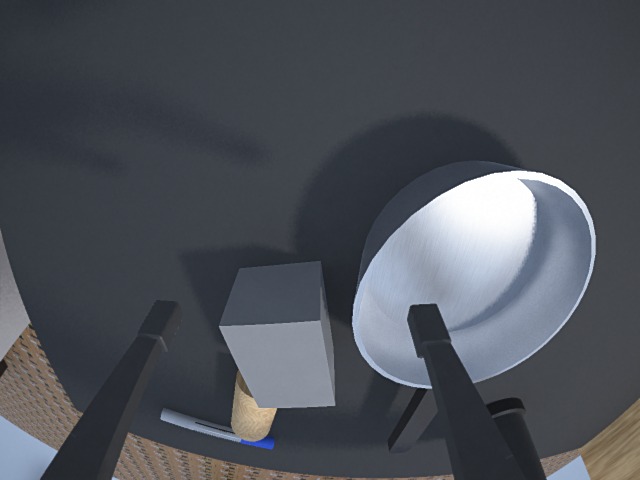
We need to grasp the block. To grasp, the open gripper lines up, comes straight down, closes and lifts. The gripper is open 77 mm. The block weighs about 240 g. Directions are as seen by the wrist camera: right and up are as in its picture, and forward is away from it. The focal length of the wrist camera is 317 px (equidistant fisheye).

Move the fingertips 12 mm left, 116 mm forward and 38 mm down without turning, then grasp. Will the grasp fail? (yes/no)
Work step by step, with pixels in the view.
Open fingertips: [236, 326] and [343, 328]
Their height above the table: 14 mm
Way in: clear.
The fingers overlap it by 41 mm from their tips.
Width at the pads: 55 mm
Once gripped, the pads press on it about 5° from head-on.
Weight: about 240 g
Center of mass: [287, 340], 2 mm horizontally from the middle of where it's gripped
The pads can hold that.
Answer: no
